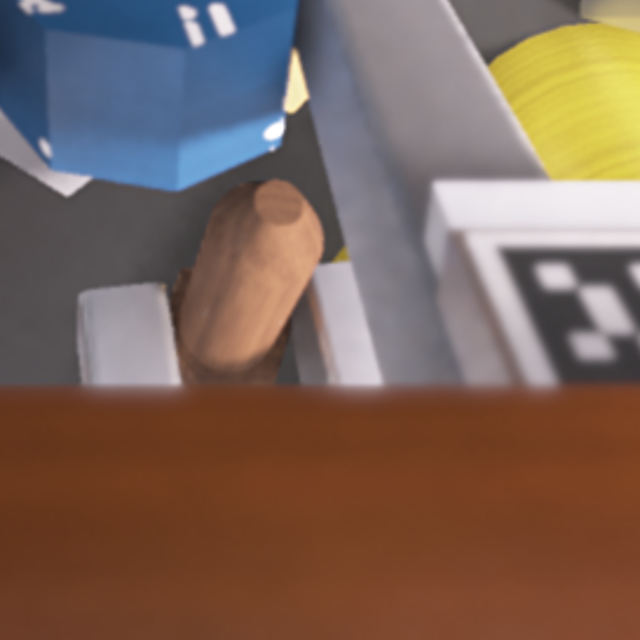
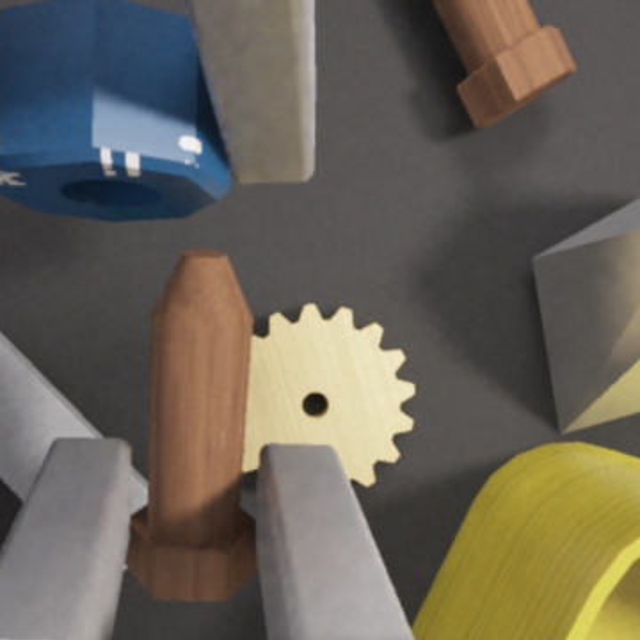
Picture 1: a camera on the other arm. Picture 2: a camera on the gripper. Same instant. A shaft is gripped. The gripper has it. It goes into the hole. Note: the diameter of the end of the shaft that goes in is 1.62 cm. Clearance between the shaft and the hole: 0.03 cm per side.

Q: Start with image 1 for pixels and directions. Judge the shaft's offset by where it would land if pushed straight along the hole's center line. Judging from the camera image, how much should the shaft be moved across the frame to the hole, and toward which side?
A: 17.5 mm toward the left
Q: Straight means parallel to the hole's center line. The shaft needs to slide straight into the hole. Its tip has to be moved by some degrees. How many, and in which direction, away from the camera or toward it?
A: 20 degrees, away from the camera.
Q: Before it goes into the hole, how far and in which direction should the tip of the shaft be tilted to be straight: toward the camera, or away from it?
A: 20° away from the camera
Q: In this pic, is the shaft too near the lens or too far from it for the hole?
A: Too near
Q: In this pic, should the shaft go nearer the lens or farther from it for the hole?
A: Farther
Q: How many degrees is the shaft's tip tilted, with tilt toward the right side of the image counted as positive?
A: 6°
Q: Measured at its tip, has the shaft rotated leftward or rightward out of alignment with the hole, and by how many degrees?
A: Rightward, 6°
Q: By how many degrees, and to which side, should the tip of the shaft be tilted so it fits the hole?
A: 6° to the left
